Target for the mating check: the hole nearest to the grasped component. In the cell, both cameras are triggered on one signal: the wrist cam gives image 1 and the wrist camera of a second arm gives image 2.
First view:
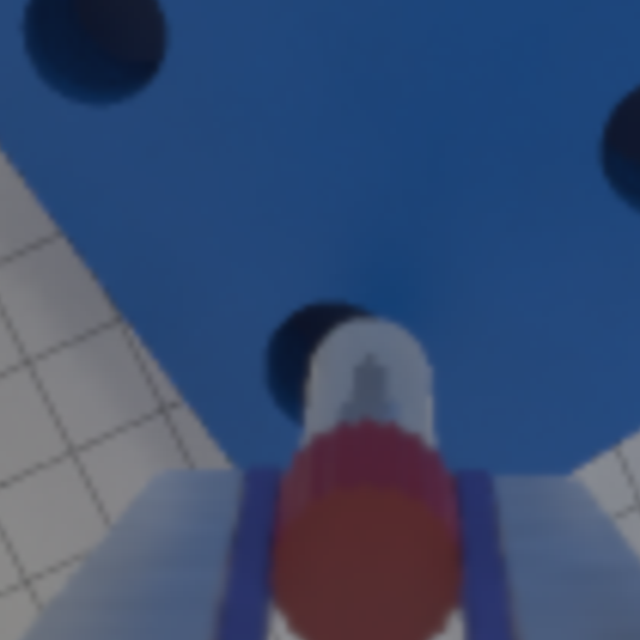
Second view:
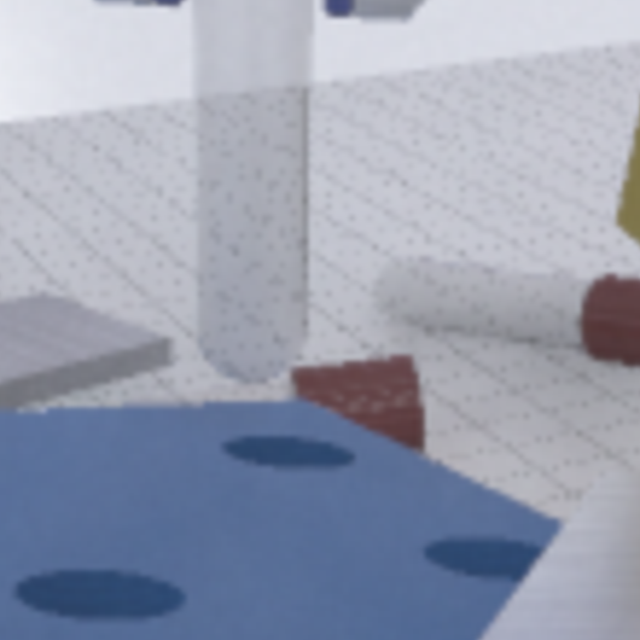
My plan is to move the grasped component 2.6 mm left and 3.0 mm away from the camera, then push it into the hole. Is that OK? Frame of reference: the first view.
No. Swing the grasped component's back end 3° left and 3° away from the camera, pivoting on its tip. Then make that move, and slide it straight in.
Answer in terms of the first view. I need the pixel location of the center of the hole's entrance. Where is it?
(333, 368)
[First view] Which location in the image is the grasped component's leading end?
(370, 363)
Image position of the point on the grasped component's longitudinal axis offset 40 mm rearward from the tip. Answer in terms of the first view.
(367, 542)
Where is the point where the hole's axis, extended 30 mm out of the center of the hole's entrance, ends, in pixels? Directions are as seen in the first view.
(293, 501)
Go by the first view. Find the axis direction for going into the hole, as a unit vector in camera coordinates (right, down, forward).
[0.05, -0.35, 0.94]
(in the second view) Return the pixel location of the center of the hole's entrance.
(289, 452)
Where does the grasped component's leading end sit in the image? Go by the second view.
(251, 379)
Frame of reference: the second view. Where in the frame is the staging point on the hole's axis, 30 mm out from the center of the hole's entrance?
(319, 81)
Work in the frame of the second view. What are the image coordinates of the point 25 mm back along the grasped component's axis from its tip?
(253, 61)
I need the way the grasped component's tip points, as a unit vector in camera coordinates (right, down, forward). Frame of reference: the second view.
[-0.07, 0.96, 0.28]
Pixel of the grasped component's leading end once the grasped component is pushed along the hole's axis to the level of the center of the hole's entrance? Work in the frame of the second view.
(245, 454)
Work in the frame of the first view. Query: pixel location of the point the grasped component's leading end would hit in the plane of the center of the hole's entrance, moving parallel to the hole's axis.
(375, 340)
